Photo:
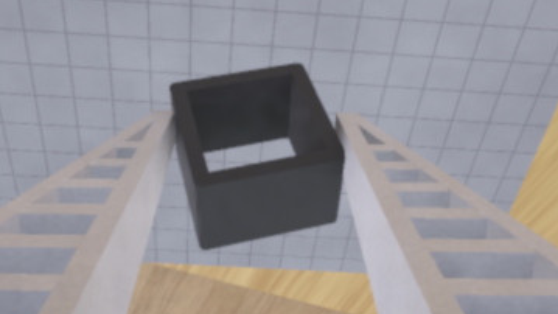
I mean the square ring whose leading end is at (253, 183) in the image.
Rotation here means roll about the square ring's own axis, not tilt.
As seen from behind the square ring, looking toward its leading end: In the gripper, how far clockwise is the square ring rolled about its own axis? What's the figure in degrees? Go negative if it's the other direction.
-15
